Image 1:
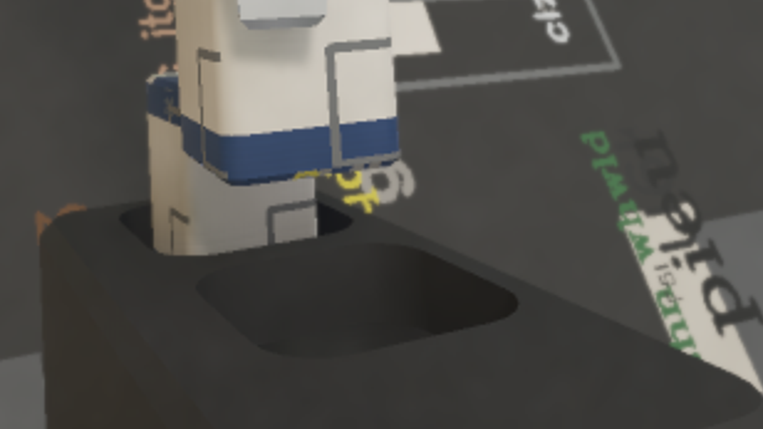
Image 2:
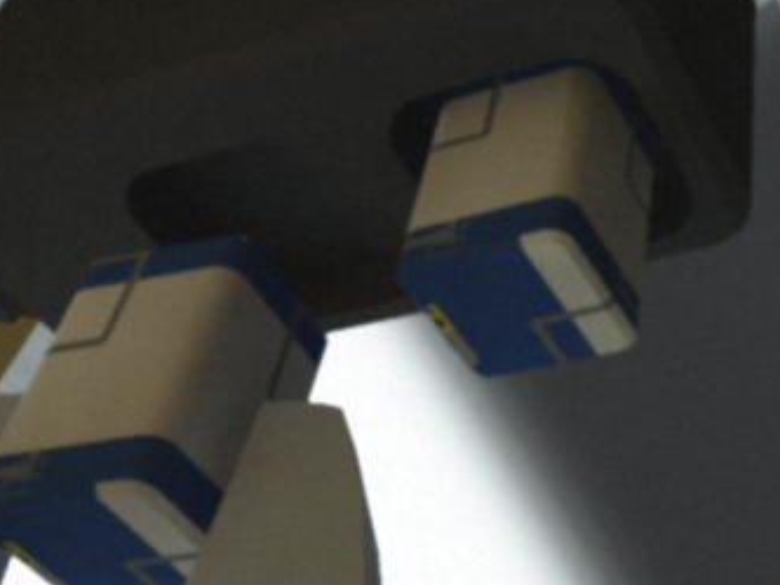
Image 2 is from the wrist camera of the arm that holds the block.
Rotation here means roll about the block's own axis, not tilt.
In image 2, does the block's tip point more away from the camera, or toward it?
away
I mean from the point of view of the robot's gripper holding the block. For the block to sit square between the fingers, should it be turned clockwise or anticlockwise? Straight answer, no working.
clockwise
